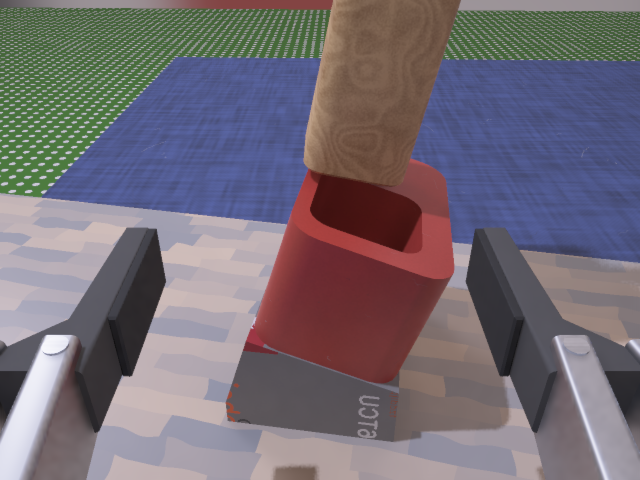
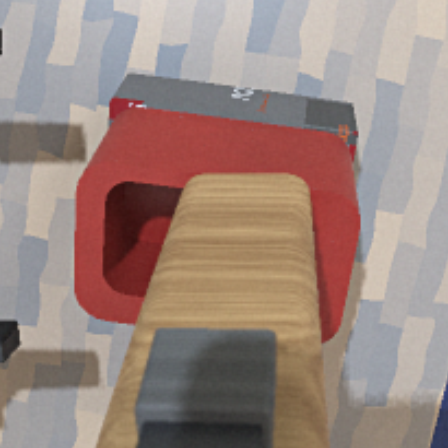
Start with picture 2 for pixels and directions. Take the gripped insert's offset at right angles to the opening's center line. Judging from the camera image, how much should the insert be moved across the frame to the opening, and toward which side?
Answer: 22.1 mm toward the left

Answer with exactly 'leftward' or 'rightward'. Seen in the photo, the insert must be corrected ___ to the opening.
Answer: leftward

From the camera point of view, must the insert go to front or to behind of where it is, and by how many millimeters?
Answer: To behind, 12.4 mm

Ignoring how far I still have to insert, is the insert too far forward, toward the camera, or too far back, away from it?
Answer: It's too far forward.

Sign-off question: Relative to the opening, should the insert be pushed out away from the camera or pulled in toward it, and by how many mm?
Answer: Out away from the camera, 12.4 mm

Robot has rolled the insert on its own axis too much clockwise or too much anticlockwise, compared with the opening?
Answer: anticlockwise

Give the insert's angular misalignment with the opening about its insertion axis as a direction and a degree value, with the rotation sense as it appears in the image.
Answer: anticlockwise 8 deg

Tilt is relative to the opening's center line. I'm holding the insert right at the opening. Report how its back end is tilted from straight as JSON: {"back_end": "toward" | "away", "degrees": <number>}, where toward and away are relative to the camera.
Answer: {"back_end": "toward", "degrees": 6}

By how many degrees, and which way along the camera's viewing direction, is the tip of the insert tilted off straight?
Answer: 6° away from the camera

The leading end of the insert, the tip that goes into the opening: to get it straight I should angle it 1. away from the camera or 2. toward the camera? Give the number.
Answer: 2
